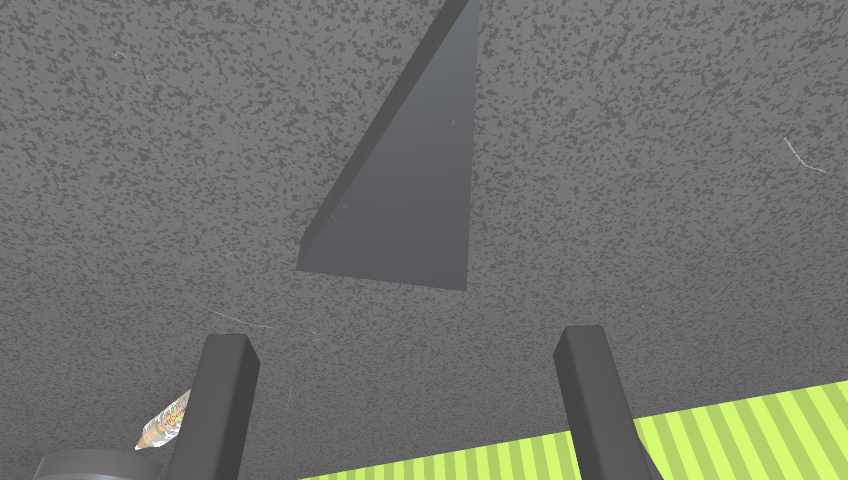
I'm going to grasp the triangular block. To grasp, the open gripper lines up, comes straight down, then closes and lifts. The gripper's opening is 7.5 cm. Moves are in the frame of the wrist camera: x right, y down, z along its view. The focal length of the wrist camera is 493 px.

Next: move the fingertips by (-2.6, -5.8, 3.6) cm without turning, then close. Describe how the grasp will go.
A finger hits the triangular block on the way in.

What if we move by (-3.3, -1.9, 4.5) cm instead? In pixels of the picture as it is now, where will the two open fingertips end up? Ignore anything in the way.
(202, 264) and (424, 259)

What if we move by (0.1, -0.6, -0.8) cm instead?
(246, 329) and (570, 321)

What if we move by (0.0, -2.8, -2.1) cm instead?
(219, 235) and (584, 228)
